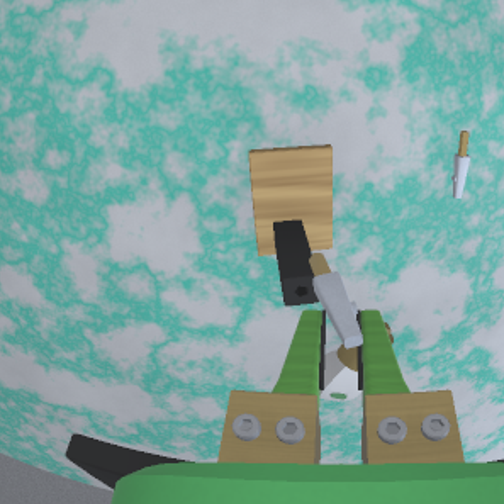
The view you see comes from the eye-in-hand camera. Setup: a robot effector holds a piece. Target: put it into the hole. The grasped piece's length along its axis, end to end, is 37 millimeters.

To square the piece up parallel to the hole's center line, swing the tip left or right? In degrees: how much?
right, 3.2 degrees
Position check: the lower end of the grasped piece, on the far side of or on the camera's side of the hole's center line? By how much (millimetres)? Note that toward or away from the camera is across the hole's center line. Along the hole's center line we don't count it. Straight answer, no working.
camera's side, 28 mm
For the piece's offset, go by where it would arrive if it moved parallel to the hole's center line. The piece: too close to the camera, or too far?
Too close
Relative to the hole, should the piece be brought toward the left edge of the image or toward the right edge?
It should be brought toward the left edge.
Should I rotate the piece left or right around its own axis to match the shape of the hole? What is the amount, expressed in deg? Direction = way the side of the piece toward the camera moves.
Hard to tell from this view: probably between 30.0 degrees left and 11.0 degrees right. A closer look or another angle would help.
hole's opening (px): (301, 291)
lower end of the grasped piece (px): (316, 258)
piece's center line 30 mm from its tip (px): (344, 322)
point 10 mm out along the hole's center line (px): (305, 307)
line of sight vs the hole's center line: 38.1 degrees
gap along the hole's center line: 21 mm
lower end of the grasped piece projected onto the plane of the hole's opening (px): (306, 226)
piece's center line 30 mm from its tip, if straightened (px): (337, 323)
